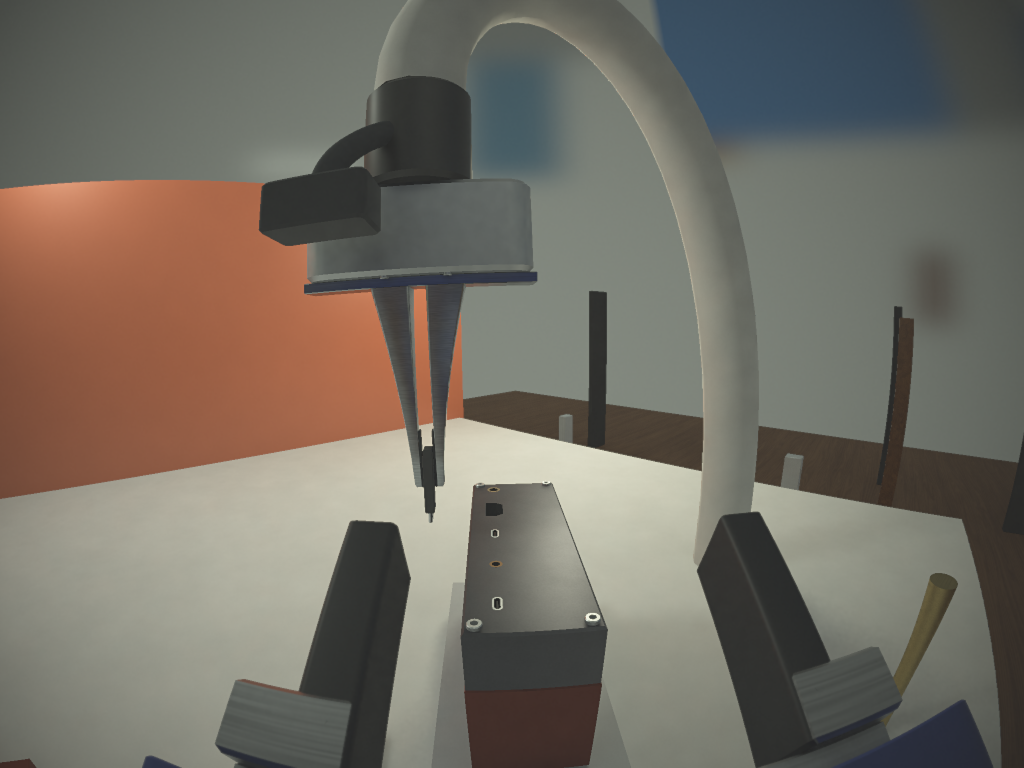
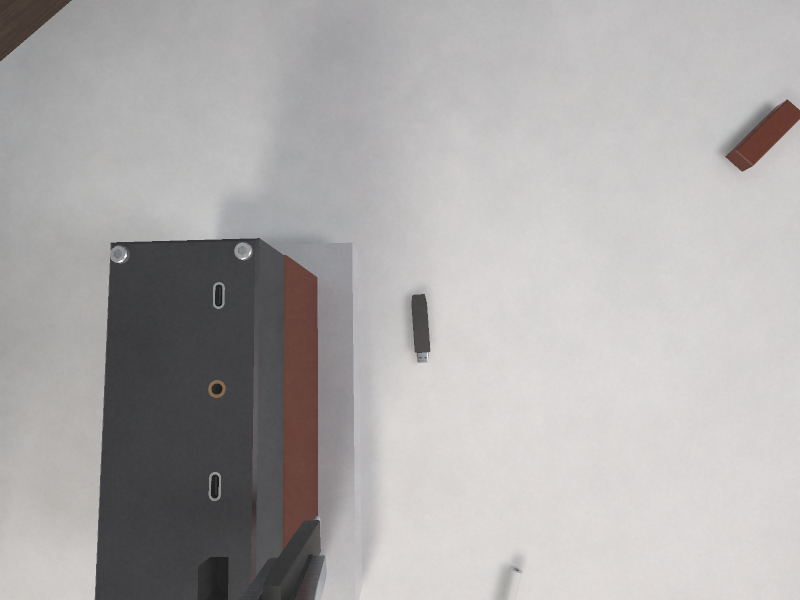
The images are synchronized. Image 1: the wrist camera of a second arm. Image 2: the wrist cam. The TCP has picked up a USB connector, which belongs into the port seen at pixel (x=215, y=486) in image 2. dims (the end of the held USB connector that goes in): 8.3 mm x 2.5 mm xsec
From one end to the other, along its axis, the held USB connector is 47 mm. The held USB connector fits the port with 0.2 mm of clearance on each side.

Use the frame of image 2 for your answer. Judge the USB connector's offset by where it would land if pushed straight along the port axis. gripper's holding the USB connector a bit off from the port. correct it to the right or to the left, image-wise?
to the left

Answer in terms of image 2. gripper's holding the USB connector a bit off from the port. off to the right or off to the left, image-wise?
to the right

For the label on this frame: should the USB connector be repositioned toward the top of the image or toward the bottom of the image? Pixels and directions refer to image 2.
Top

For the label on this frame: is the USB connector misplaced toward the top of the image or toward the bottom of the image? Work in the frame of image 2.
Bottom
